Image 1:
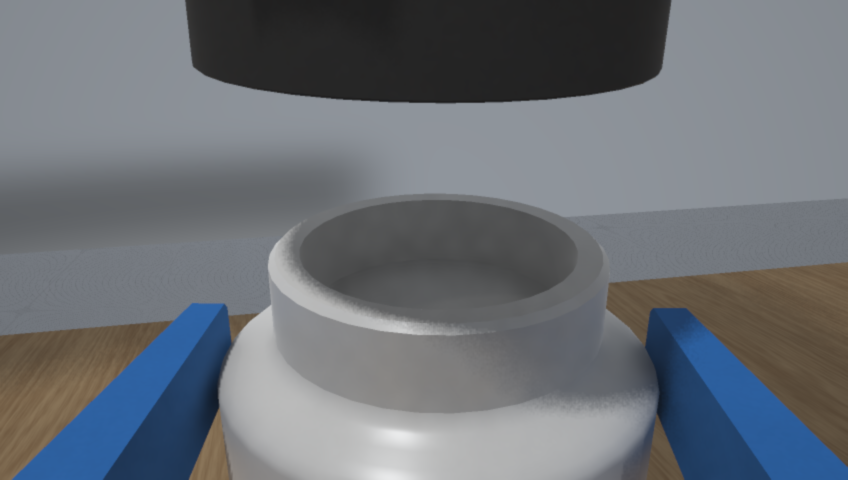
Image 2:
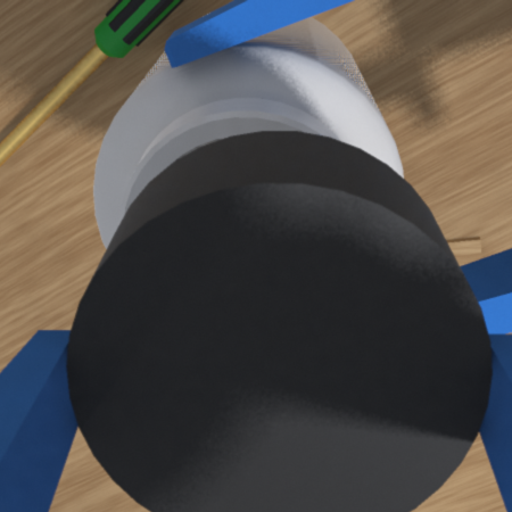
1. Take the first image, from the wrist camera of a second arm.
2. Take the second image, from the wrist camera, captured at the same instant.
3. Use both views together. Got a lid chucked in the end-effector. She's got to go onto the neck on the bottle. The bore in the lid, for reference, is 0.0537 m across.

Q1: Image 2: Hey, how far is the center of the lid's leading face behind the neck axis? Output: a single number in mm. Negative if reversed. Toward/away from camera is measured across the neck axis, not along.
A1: -0.8

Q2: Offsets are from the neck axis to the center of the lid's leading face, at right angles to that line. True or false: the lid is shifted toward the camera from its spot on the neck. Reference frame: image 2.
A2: True

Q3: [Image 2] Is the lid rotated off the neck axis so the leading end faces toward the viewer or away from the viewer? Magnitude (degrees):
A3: 1° away

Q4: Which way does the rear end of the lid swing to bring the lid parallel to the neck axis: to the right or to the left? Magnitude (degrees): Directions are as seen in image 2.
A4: 0°
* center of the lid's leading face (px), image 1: (426, 57)
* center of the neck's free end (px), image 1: (438, 244)
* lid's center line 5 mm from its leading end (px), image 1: (427, 17)
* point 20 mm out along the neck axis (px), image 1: (439, 116)
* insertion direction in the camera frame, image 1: [0.00, 0.92, 0.38]
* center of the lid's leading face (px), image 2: (277, 300)
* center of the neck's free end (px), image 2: (245, 238)
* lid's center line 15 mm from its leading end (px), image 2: (277, 343)
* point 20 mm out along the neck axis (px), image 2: (241, 280)
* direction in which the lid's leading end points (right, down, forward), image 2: [0.03, -0.40, 0.91]
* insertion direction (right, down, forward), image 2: [0.03, -0.42, 0.91]
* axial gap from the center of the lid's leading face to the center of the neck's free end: 29.1 mm
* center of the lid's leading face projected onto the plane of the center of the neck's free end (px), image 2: (277, 236)
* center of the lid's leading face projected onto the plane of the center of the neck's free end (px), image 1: (426, 261)

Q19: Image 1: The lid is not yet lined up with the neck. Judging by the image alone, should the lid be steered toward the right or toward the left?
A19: Toward the right

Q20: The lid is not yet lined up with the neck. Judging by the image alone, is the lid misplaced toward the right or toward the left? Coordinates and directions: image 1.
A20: Toward the left

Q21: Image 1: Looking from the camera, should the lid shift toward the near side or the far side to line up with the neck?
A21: Far side

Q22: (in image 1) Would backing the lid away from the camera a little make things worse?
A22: No
